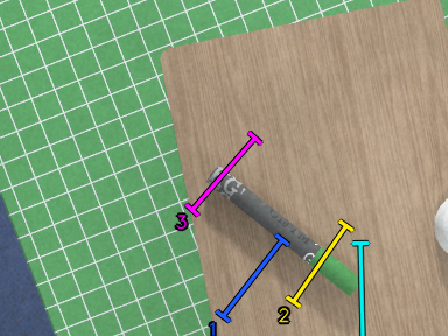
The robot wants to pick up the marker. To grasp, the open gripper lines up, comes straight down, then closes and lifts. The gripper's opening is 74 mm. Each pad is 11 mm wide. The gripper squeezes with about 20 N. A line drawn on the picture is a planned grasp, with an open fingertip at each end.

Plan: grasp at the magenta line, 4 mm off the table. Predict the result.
It's held firmly, and lifts cleanly.
